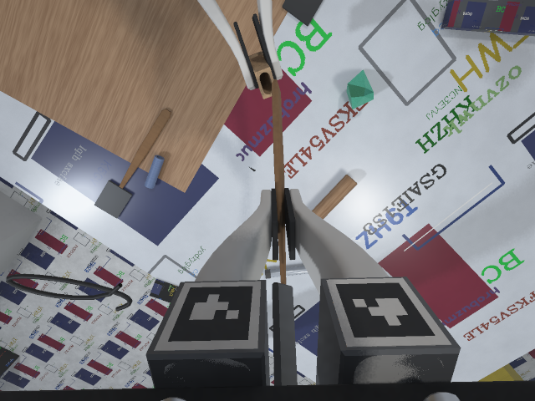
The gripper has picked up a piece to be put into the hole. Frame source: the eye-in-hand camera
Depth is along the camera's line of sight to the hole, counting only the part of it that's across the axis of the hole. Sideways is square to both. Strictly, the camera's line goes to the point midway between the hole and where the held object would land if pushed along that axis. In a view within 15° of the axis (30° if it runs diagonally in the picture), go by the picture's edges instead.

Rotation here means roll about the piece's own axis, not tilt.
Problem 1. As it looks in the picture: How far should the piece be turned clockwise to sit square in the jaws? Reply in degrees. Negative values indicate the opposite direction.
14
